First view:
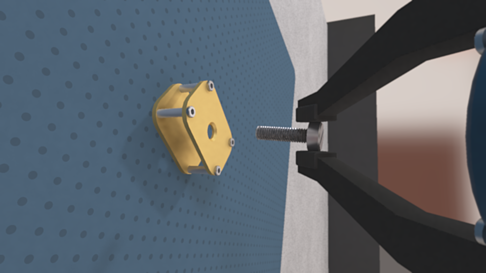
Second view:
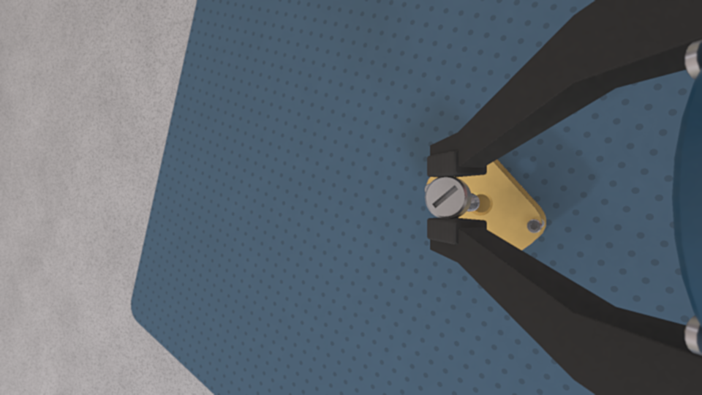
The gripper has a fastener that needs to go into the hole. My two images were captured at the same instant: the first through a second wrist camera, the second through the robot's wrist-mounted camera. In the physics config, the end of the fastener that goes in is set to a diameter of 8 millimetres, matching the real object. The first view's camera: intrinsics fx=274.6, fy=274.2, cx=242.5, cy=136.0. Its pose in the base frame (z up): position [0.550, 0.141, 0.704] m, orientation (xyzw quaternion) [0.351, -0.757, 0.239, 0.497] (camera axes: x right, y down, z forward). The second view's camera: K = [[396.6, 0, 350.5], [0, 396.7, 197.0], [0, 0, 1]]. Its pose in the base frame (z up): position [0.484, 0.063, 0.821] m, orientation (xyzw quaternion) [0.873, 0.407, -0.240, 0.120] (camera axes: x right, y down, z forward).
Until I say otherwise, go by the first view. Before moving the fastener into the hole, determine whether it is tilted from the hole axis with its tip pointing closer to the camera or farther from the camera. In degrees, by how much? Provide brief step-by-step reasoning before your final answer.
If it were straight, the fastener would be seen about 70° from end-on
It's seen about 70° from end-on
Its tail end leans 70 - 70 = 0°
So: 0°
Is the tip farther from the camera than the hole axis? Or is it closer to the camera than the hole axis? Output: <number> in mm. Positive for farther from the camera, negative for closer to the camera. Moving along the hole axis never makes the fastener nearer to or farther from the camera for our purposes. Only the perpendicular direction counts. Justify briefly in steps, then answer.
The first view: tip at [257, 132], hole at [212, 131]
The second view: tip at [470, 202], hole at [480, 203]
Let g be the gap along the axis, d the offset away from the first view's camera, and s the offset downward in the first view
s ≈ 1.2 mm
In the first view it looks 25.5 mm out along the axis: 0.87 g + 0.49 d = 25.5
In the second view it looks 3.8 mm out along the axis: 0.23 g + 0.97 d - 0.09 s = 3.8
Solving: g = 31.2 mm, d = -3.4 mm
So: -3.4
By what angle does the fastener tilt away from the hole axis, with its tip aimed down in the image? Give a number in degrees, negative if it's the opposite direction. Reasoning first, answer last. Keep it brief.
Tip at [257, 132]
30 mm back along its center line: [312, 136]
If it were straight, that would be at [312, 131]
The difference has a component of 4.6 px down in the image
At about 1.92 px/mm, that's 4.6 / 1.92 = 2.4 mm
Its tail end leans asin(2.4 / 30) = 5° that way, so its tip points up in the image
So: -5
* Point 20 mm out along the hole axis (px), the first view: [242, 131]
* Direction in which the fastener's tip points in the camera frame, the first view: [-0.92, -0.07, 0.40]
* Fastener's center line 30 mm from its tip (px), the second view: [449, 197]
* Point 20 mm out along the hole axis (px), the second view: [469, 204]
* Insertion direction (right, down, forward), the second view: [0.52, -0.01, 0.86]
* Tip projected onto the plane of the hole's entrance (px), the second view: [486, 200]
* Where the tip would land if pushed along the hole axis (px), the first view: [209, 133]
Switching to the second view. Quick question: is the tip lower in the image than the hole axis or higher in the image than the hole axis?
Higher
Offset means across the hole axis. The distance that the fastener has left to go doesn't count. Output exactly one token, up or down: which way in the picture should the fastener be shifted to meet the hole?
down
